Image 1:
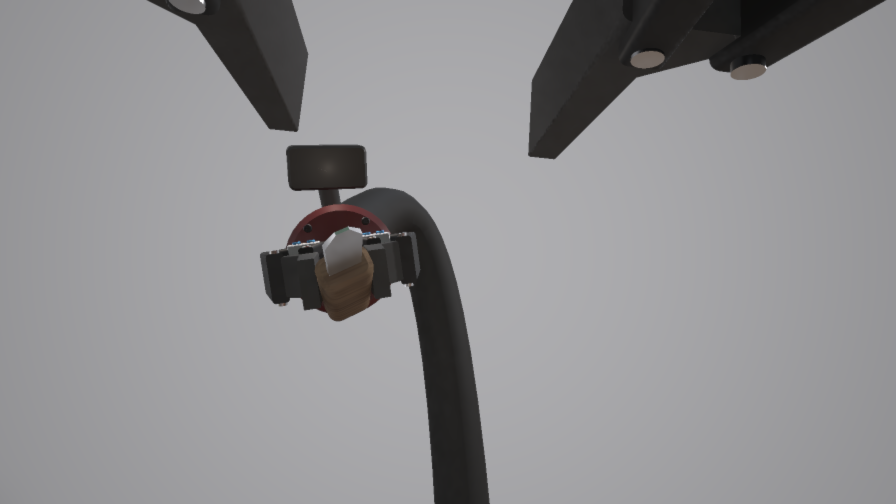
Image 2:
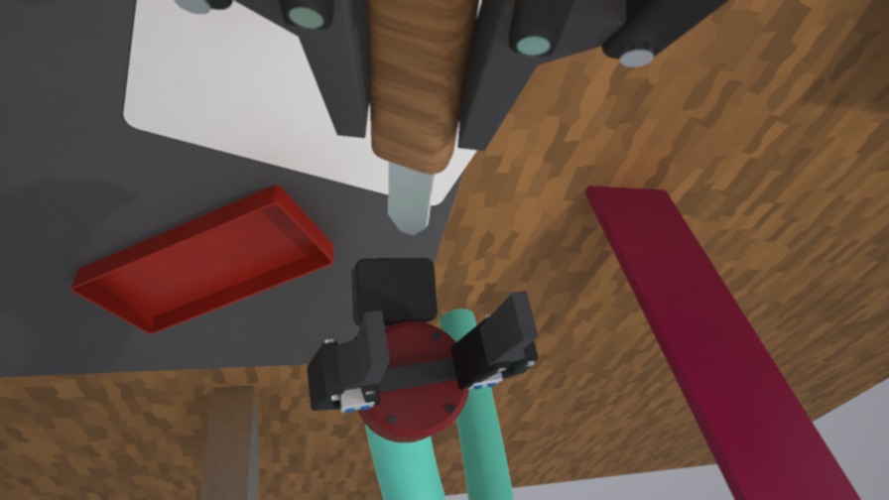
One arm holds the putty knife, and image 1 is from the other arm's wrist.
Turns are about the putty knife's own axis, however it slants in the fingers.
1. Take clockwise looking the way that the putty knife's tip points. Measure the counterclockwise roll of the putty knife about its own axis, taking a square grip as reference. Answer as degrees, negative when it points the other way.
-17.1
